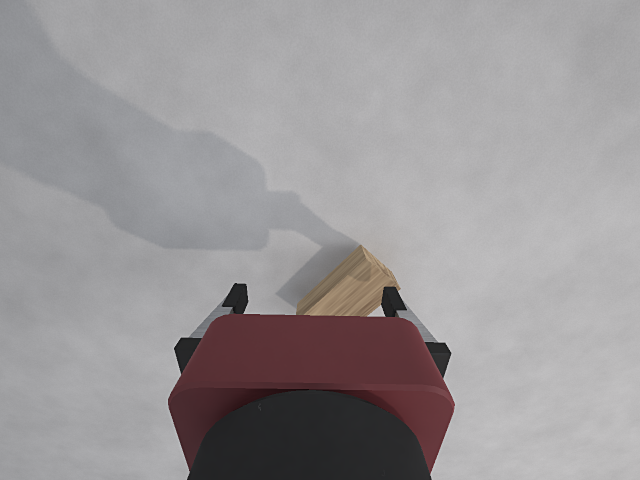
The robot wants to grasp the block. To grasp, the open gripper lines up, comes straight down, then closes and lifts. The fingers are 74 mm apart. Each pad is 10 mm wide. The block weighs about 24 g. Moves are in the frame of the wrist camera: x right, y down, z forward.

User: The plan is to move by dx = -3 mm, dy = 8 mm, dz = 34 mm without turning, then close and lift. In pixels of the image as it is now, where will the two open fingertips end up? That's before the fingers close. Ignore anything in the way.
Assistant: (257, 293) and (364, 295)

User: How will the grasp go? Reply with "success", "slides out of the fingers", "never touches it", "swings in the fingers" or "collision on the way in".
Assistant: collision on the way in
